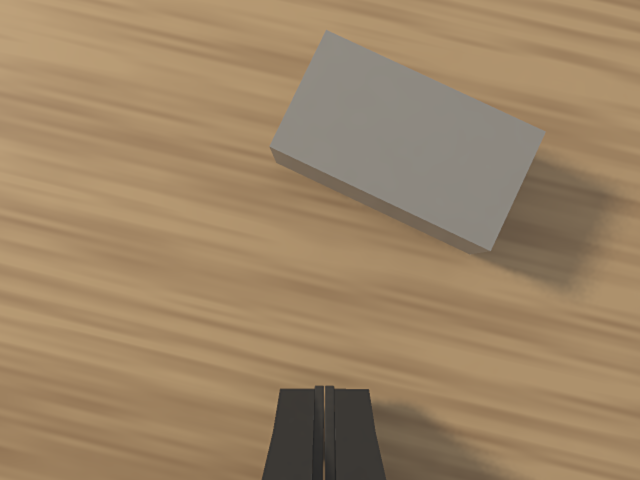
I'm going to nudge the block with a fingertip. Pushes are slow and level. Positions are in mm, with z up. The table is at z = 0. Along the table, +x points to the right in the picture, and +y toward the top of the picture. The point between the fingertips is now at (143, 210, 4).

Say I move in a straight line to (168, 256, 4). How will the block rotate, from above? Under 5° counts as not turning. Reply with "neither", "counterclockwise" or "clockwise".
counterclockwise

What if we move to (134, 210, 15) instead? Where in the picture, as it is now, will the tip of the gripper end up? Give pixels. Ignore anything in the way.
(268, 419)
